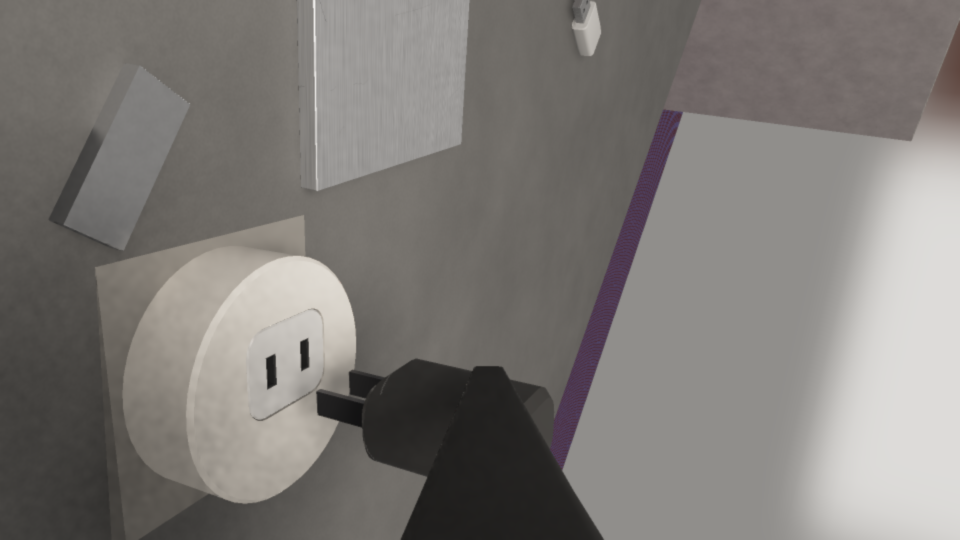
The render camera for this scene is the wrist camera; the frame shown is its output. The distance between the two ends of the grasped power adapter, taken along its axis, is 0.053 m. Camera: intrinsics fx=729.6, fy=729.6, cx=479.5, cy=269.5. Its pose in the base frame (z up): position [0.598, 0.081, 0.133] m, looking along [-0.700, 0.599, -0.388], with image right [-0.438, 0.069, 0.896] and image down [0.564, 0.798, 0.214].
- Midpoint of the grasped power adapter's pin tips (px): x=334, y=391
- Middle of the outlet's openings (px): x=288, y=362
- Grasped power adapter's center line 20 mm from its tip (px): x=403, y=409
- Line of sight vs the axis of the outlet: 53°
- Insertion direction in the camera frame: [-0.90, -0.14, 0.41]
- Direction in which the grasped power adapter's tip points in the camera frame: [-0.89, -0.14, 0.43]
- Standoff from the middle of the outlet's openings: 14.0 mm
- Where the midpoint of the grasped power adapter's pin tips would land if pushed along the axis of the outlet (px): x=289, y=379
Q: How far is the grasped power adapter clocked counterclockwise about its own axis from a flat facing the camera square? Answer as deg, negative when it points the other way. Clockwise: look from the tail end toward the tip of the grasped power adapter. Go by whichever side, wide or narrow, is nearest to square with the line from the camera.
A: 31
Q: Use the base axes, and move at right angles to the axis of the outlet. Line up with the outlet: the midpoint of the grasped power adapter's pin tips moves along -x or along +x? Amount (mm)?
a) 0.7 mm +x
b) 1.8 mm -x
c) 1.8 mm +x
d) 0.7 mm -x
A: b
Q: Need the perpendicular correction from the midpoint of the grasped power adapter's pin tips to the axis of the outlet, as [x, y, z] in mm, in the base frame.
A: [-1.8, -4.2, -0.3]
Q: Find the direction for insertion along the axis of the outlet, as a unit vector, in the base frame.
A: [0.03, 0.07, -1.00]
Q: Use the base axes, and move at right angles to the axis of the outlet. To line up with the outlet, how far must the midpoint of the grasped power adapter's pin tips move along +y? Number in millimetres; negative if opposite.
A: -4.2
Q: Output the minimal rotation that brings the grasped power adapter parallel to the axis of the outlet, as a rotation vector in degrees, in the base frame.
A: [-1, -1, 0]
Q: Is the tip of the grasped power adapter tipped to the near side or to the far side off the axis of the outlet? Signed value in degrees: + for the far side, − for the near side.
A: 1
